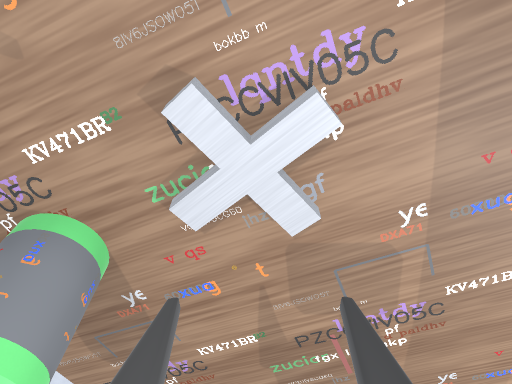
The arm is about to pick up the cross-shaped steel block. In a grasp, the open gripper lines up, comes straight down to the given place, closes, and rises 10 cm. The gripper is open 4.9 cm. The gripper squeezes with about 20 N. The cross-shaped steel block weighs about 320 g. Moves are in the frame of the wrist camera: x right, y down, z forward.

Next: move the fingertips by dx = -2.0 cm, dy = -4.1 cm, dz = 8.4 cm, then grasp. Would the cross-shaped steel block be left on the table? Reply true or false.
true
